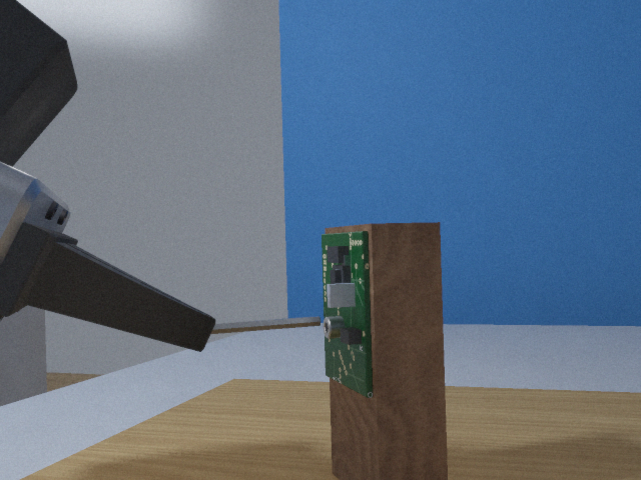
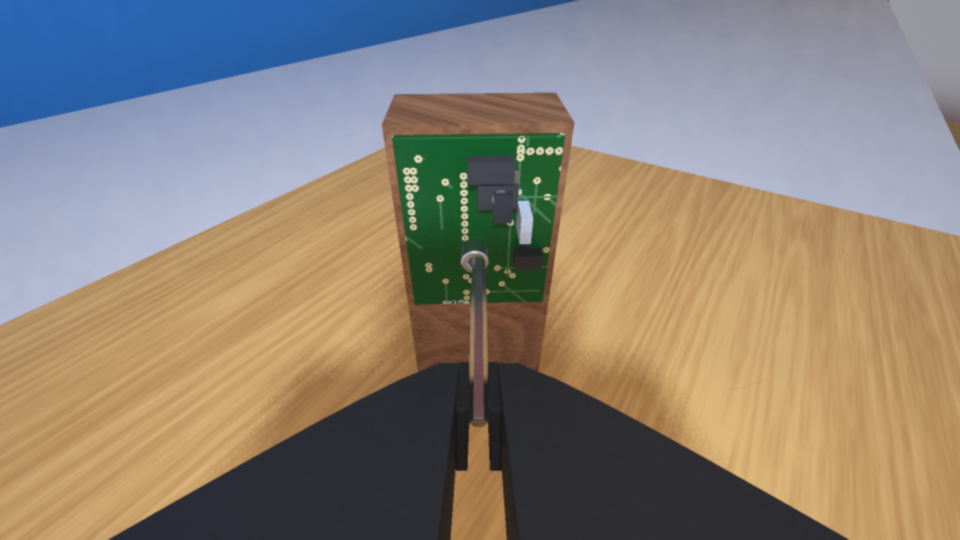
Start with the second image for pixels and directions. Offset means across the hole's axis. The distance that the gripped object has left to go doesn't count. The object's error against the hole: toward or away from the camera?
Toward

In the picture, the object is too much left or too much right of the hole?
Too much right

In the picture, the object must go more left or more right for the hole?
More left

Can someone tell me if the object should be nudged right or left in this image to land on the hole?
It should be nudged left.

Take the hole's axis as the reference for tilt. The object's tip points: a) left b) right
b

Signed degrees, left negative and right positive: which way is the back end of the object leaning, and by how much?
-2°

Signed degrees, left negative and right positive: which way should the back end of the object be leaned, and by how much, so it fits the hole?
+2°
